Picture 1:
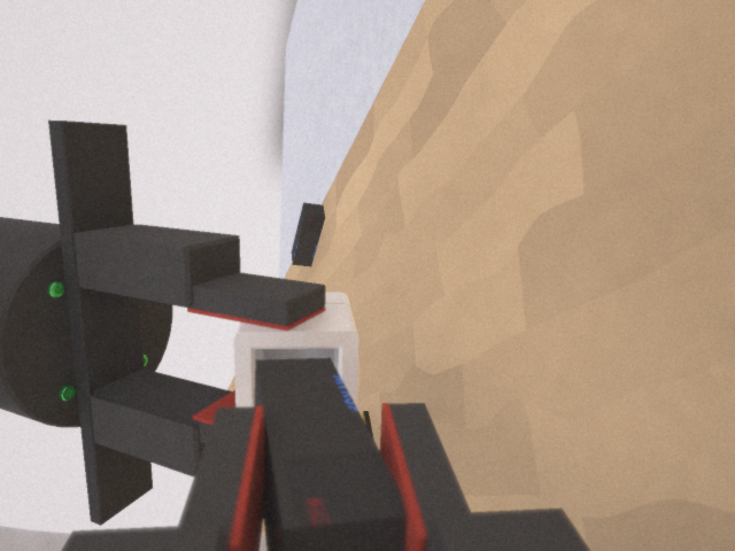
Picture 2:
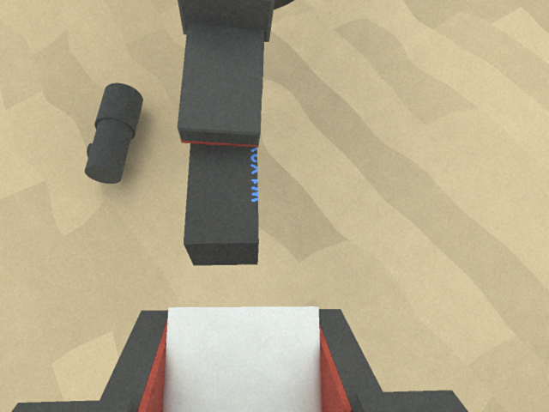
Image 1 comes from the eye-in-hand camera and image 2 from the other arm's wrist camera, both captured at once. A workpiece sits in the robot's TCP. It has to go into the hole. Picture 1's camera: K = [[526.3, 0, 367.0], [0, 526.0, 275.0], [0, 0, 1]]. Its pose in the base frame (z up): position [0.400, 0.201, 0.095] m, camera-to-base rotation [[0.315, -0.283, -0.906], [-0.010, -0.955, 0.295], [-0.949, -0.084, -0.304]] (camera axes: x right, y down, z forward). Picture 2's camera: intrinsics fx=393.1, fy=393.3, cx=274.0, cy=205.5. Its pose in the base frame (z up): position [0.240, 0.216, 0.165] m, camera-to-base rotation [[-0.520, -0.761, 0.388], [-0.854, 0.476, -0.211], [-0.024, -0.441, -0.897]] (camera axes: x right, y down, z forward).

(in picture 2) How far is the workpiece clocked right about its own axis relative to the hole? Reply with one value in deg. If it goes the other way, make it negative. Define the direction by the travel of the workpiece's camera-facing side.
-2.7
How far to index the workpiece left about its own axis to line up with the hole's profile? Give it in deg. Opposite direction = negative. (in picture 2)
-2.7
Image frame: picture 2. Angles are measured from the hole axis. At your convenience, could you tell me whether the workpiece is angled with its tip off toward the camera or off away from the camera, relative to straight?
Toward
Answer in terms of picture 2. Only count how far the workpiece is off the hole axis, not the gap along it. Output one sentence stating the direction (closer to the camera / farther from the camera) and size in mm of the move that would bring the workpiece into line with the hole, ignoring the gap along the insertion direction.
Move it 0.9 mm farther from the camera.
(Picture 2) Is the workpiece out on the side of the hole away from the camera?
No
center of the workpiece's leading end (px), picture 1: (292, 393)
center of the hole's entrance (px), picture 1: (297, 388)
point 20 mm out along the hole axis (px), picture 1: (295, 428)
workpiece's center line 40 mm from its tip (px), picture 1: (323, 500)
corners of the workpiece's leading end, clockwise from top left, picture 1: (255, 359), (330, 357), (326, 424), (253, 429)
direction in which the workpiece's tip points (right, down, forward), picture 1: [-0.26, -0.22, 0.94]
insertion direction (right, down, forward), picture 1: [-0.11, -0.23, 0.97]
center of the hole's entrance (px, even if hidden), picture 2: (243, 309)
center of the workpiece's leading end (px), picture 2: (223, 255)
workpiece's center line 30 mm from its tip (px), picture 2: (226, 153)
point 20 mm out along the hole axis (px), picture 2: (244, 228)
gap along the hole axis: 13.0 mm
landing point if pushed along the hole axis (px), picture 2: (222, 309)
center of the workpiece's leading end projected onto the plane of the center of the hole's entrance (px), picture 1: (293, 370)
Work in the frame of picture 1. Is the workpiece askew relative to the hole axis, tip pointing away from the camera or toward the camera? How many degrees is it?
away, 1.0°
